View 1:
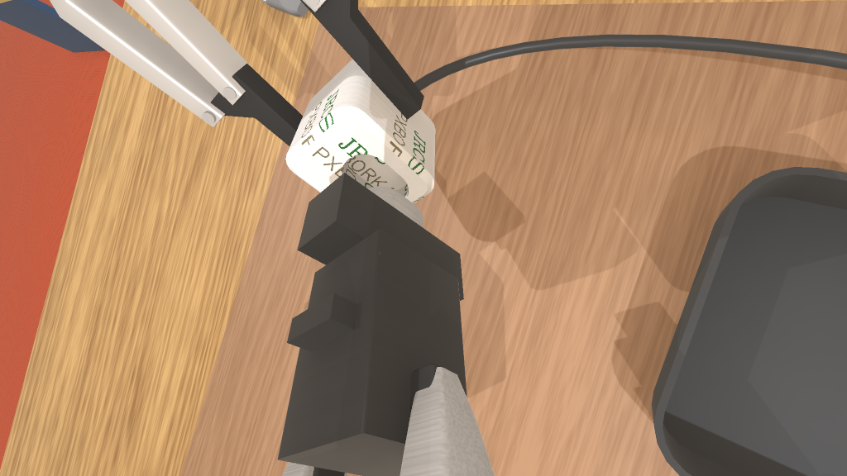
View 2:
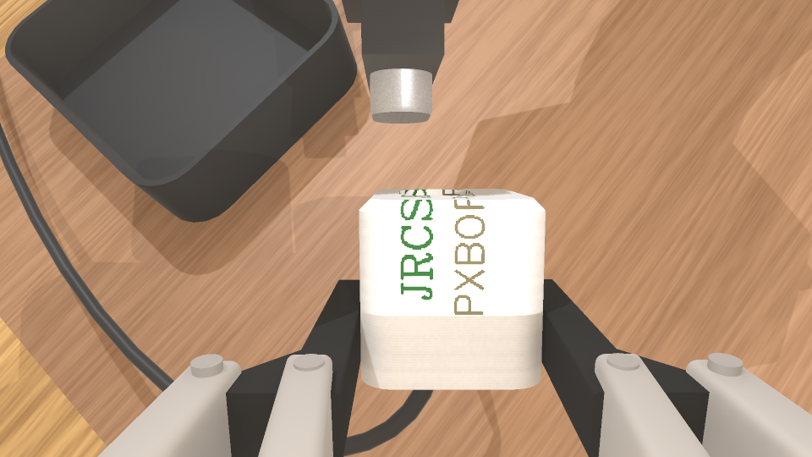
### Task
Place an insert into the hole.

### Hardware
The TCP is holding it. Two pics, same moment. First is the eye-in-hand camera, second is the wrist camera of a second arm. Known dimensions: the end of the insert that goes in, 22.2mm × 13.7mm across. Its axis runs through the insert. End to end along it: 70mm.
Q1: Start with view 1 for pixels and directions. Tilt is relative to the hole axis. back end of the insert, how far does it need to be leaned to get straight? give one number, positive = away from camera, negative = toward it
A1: -2°

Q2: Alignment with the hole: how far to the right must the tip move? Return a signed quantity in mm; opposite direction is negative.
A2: -6.1

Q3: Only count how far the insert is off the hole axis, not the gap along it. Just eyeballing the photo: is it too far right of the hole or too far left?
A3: It's too far right.

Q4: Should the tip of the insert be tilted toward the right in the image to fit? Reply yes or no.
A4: yes

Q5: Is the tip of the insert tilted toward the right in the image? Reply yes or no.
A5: no

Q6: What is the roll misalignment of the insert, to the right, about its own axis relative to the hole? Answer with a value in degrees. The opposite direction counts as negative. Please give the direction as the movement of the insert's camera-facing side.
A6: -2

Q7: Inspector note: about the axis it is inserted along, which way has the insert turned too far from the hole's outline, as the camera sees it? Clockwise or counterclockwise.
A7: counterclockwise

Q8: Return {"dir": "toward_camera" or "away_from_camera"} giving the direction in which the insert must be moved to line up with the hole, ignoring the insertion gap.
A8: {"dir": "away_from_camera"}

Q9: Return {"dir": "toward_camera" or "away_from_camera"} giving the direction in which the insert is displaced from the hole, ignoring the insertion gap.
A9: {"dir": "toward_camera"}
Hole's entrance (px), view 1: (376, 182)
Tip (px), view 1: (391, 208)
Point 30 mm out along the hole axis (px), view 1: (365, 247)
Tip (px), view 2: (400, 118)
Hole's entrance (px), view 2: (434, 192)
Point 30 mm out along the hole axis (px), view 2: (434, 57)
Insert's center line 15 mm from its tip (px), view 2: (400, 51)
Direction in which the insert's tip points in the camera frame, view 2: [0.00, 1.00, 0.07]
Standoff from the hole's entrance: 16.9 mm
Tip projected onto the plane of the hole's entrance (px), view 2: (401, 191)
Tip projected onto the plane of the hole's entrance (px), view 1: (395, 174)
